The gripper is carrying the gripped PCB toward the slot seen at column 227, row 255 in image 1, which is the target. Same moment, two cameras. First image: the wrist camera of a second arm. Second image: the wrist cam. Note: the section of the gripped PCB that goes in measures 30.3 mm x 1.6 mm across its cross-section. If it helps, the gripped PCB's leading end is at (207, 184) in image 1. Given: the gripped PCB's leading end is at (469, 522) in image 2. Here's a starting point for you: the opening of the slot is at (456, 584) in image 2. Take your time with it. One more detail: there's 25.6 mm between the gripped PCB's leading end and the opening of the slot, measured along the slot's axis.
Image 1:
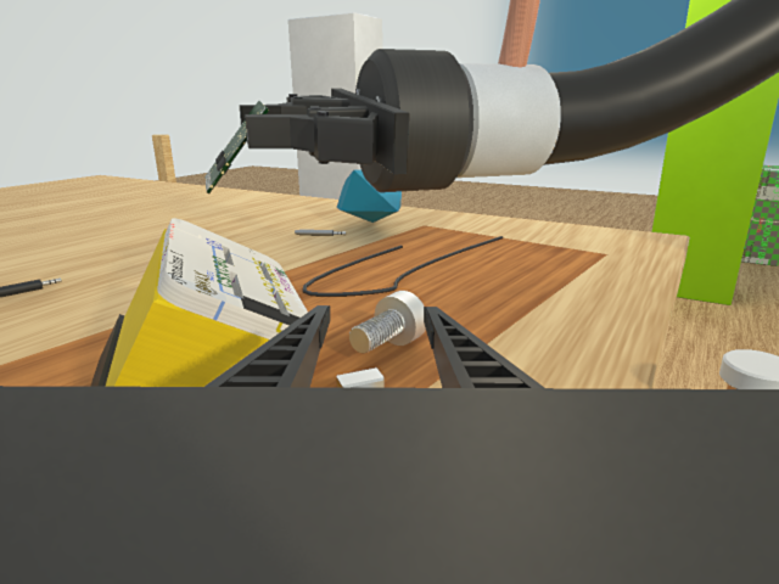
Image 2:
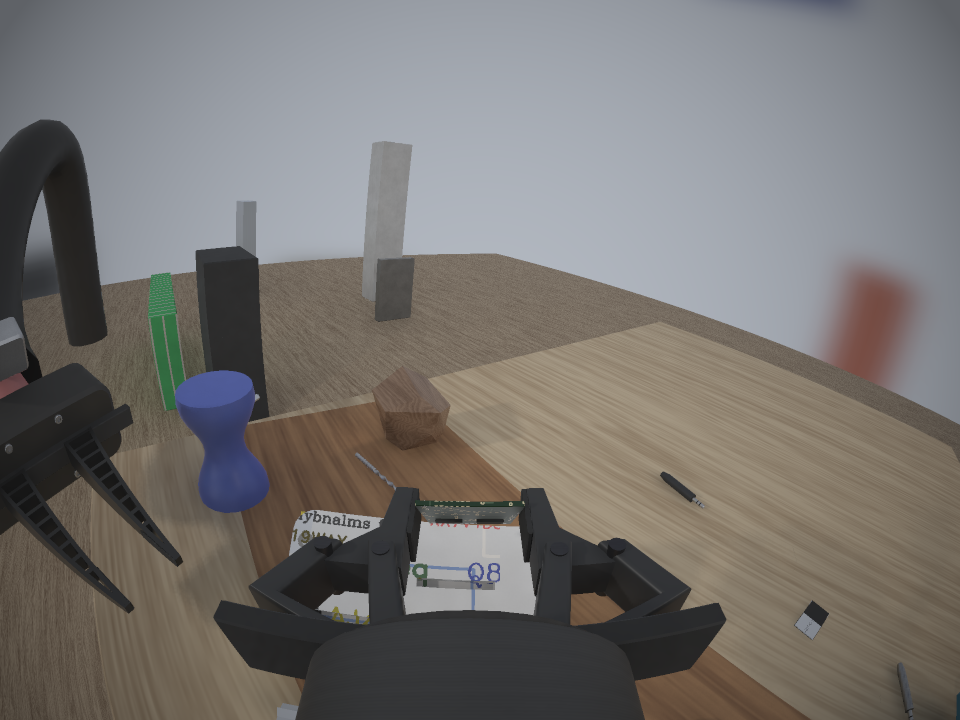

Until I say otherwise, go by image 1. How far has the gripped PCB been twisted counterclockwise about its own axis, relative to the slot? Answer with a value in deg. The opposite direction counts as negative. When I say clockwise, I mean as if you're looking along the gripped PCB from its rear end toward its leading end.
+2

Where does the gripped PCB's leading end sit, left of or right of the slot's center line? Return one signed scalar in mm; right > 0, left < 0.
-21.1

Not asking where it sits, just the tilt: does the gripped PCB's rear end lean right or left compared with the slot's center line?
Right

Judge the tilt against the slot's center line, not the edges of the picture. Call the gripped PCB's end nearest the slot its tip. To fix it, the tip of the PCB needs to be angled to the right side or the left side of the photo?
It needs to be angled to the right side.

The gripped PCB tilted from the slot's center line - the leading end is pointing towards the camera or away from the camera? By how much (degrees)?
4° away

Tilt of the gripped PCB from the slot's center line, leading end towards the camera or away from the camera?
Away
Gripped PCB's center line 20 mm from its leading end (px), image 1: (232, 148)
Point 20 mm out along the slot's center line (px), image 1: (245, 217)
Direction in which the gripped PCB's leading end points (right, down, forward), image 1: [-0.62, 0.77, 0.15]
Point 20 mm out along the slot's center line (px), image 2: (459, 577)
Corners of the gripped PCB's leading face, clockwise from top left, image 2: (429, 519), (510, 519), (510, 523), (429, 523)
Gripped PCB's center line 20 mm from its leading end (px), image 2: (470, 515)
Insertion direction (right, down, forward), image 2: [-0.13, 0.60, 0.79]
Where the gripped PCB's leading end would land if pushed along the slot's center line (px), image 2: (464, 537)
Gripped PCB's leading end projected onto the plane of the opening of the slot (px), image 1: (183, 235)
